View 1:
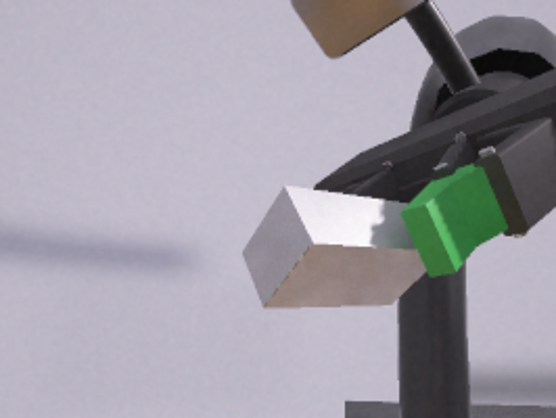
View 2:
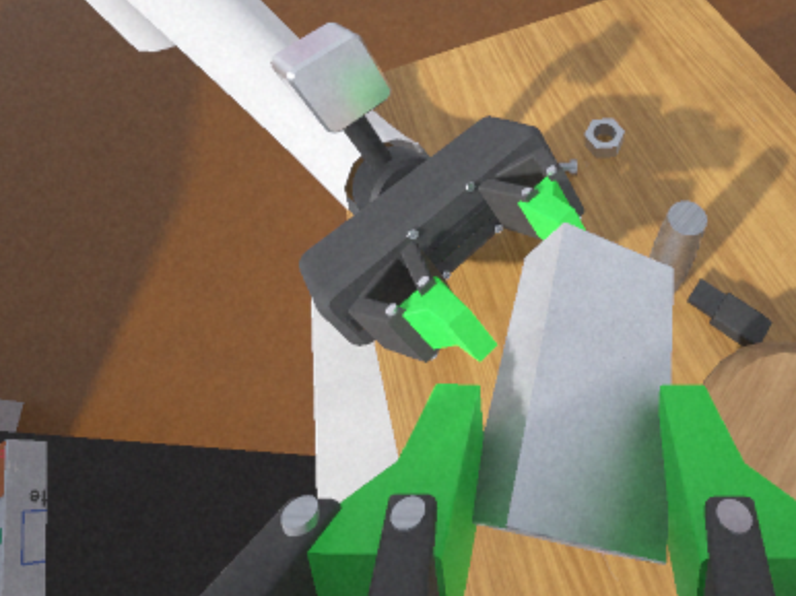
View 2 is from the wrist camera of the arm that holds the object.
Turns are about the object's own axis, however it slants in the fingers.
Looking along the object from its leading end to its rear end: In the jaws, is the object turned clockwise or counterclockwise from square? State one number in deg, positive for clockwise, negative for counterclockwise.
-28
